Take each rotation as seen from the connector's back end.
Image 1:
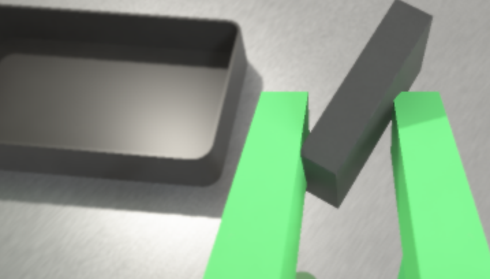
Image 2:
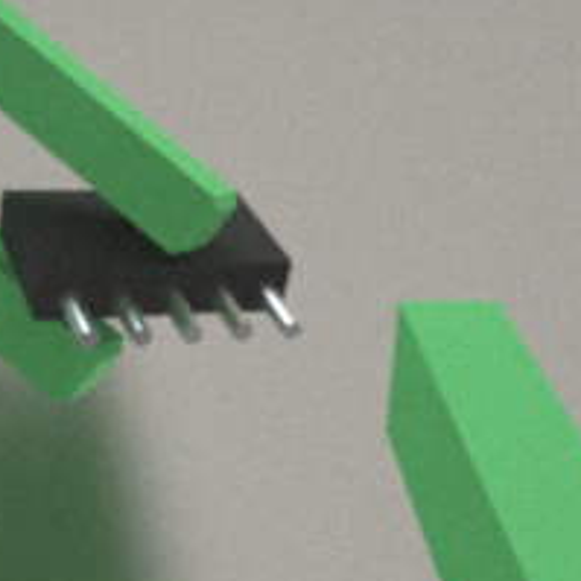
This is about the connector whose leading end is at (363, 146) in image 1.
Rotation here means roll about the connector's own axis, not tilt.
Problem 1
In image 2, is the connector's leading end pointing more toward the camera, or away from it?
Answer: toward

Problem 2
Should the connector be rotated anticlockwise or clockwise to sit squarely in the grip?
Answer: anticlockwise
